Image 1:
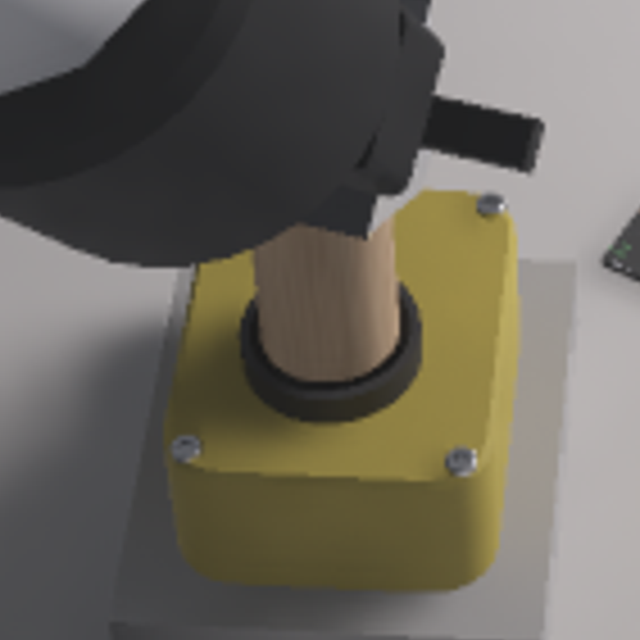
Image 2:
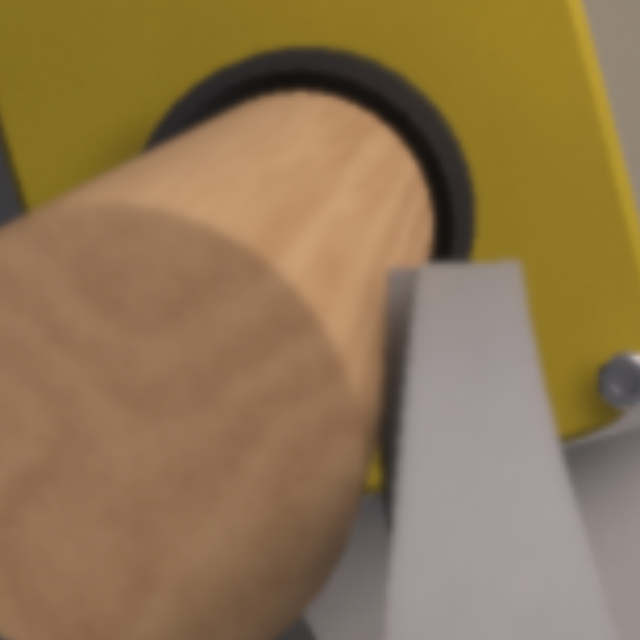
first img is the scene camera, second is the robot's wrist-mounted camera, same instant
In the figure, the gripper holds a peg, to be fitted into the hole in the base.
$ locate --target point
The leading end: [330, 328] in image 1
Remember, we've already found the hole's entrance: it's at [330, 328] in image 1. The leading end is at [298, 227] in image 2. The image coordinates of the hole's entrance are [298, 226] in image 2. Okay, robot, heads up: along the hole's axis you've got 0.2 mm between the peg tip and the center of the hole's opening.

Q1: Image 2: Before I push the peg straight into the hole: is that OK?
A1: Yes. It's lined up and straight, so guide it straight in.
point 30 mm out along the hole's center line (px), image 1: [320, 220]
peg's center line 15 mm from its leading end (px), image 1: [325, 274]
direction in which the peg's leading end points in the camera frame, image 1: [0.00, 0.73, 0.69]
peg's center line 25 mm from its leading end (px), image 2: [257, 277]
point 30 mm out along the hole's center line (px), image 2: [247, 289]
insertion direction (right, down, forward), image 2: [-0.01, -0.25, 0.97]
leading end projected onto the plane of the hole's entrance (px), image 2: [298, 227]
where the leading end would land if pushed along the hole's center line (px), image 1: [330, 328]
